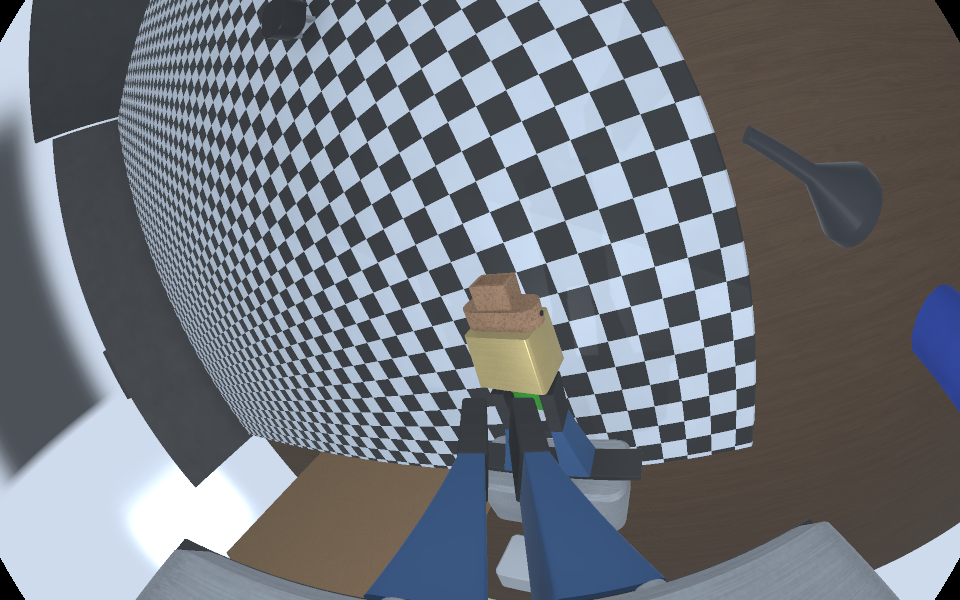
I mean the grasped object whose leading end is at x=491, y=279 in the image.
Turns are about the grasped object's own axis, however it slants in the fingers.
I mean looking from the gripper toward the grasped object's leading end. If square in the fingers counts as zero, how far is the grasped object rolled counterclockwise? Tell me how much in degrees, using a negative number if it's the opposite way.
8
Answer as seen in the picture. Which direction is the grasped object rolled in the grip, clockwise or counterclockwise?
Clockwise
